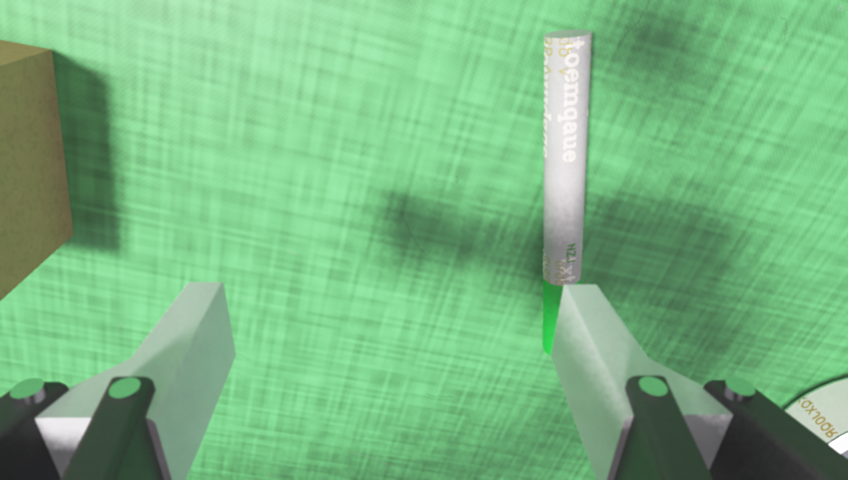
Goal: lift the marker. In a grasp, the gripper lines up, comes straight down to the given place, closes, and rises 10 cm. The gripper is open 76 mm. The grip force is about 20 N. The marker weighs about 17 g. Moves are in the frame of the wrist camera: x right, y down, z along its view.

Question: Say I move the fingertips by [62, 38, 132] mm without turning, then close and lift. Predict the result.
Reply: It's held firmly, and lifts cleanly.

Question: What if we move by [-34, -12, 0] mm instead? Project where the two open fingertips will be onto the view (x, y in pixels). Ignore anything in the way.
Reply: [80, 267] and [411, 269]

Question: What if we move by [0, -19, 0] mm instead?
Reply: [230, 239] and [556, 242]
